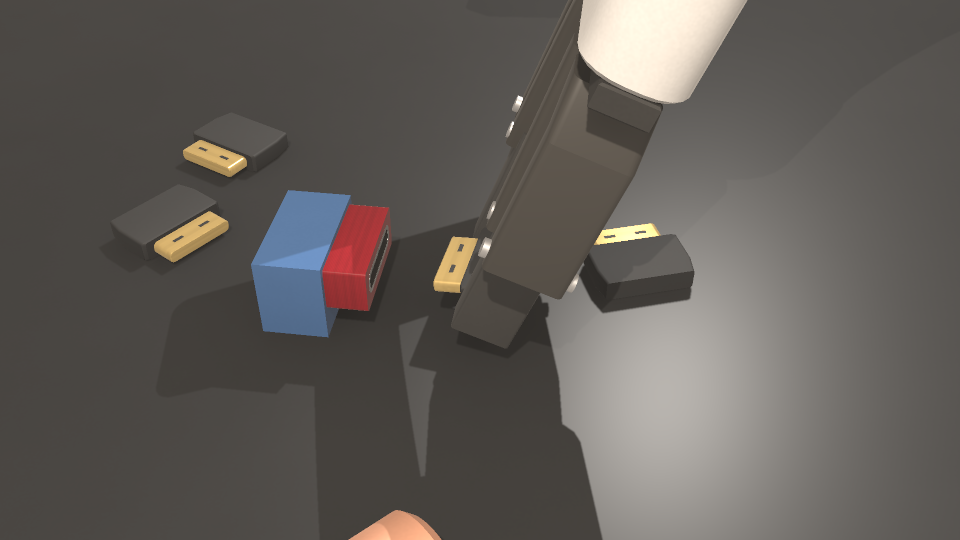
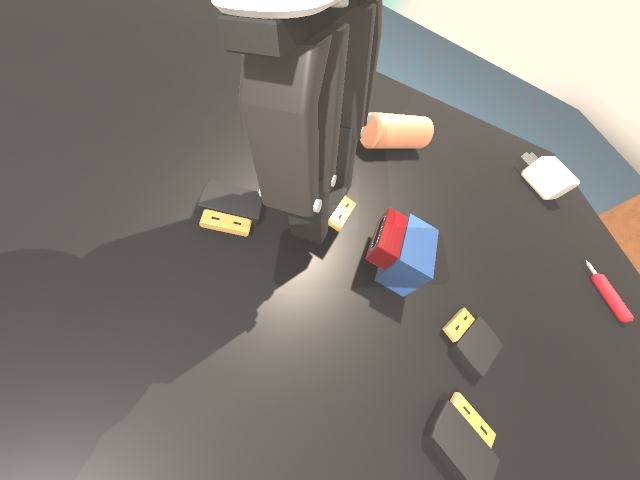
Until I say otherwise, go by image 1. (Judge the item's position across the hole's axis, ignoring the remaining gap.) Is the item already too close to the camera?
No
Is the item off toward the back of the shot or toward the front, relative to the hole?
Toward the back
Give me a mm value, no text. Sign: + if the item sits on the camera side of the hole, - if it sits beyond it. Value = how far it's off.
-1.1
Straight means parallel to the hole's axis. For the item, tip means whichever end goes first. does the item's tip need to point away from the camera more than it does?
no
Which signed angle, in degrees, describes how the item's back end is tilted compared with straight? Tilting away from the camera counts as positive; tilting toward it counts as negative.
-7°
